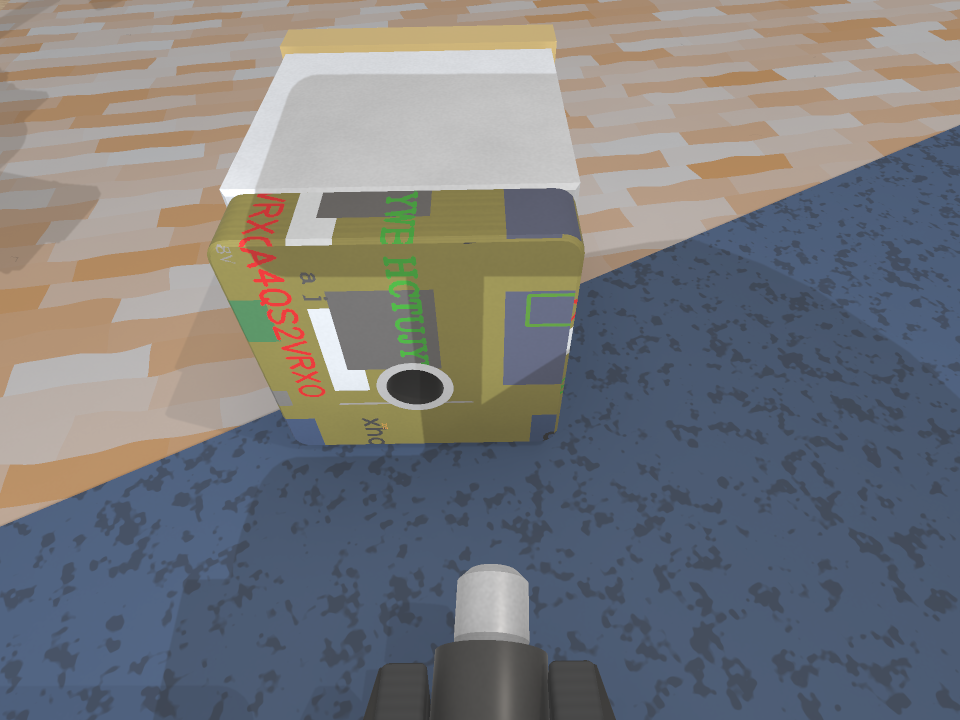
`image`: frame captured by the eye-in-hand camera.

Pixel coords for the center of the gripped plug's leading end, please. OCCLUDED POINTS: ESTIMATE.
(493, 572)
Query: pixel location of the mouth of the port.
(415, 387)
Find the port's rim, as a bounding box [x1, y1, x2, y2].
[386, 369, 443, 404]
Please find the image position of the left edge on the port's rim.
(386, 386)
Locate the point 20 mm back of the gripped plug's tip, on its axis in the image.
(490, 693)
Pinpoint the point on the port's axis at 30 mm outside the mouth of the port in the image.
(406, 501)
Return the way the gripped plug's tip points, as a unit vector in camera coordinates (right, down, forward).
[0.04, -0.78, 0.63]
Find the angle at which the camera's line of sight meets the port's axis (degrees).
53°
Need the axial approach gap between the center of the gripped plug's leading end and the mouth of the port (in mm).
46 mm
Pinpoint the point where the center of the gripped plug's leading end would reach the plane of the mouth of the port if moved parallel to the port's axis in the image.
(488, 380)
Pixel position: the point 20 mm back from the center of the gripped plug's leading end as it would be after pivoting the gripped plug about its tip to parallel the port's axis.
(496, 693)
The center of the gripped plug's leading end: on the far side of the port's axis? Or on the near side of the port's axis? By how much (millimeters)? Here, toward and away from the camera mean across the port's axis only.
Near side, 3 mm
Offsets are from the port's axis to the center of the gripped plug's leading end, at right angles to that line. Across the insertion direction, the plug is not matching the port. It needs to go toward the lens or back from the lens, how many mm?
Back from the lens, 3 mm.
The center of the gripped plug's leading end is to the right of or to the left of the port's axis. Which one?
Right
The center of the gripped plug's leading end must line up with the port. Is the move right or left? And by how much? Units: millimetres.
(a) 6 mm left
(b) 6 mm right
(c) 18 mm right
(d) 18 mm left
d
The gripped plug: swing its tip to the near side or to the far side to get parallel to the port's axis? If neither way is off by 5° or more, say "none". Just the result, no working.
none
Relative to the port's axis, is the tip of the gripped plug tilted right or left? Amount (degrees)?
Right, 3°
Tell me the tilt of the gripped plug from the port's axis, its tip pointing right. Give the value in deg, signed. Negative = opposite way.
3
